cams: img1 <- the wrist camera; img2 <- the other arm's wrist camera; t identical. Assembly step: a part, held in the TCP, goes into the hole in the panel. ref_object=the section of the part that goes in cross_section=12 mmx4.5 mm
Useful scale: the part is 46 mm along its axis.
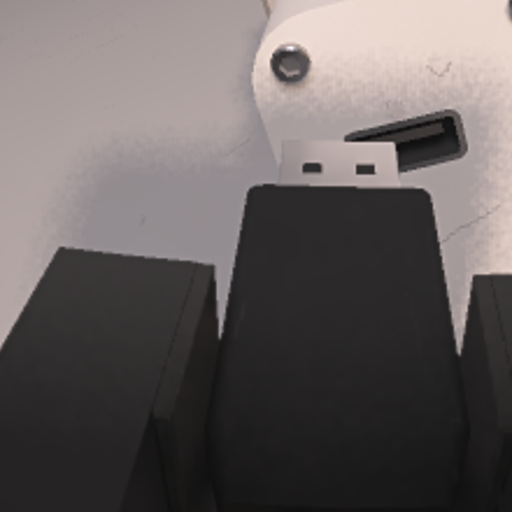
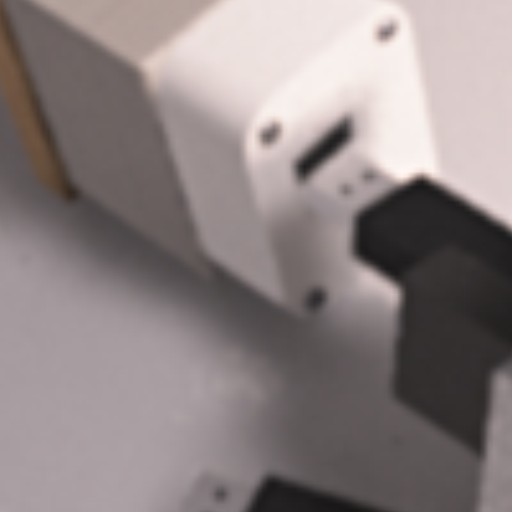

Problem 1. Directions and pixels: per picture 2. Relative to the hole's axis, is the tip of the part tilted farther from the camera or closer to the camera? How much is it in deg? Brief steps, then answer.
If it were straight, the part would be seen about 57° from end-on
It's seen about 60° from end-on
Its rear end leans 60 - 57 = 3° farther from the camera, so its tip points closer to the camera
=> Closer, 3 deg

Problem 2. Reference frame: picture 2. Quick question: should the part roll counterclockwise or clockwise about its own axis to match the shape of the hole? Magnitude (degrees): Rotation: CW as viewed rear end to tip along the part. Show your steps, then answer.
Across its tip, its midline runs from [304, 192] to [355, 161]
Matched to the hole, that would run from [304, 200] to [355, 154]
So it's rolled about 17° clockwise
=> Counterclockwise, 17 deg

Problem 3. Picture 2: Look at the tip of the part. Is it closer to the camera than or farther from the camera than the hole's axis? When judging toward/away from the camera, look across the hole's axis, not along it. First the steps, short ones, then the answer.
Picture 2: tip at [330, 177], hole at [324, 149]
Picture 1: tip at [338, 157], hole at [405, 146]
Let g be the gap along the axis, d the offset away from picture 2's camera, and s the offset downward in picture 2
s ≈ 3.4 mm
In picture 2 it looks 3.2 mm out along the axis: 0.83 g + 0.55 d = 3.2
In picture 1 it looks -7.3 mm across the axis (right is positive): 0.59 d - 0.8 s = -7.3
Solving: g = 9.0 mm, d = -7.8 mm
=> Closer
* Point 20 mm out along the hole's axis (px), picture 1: [414, 242]
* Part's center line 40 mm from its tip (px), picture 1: [336, 465]
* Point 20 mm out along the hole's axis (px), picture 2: [412, 203]
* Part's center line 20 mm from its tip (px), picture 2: [423, 237]
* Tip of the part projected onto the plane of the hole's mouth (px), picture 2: [291, 152]
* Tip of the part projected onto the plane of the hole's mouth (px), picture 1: [340, 121]

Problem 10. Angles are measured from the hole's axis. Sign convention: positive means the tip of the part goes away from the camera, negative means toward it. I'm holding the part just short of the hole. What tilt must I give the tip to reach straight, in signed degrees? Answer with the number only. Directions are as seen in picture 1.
3

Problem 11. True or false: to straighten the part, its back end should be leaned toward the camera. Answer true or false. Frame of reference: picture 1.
true
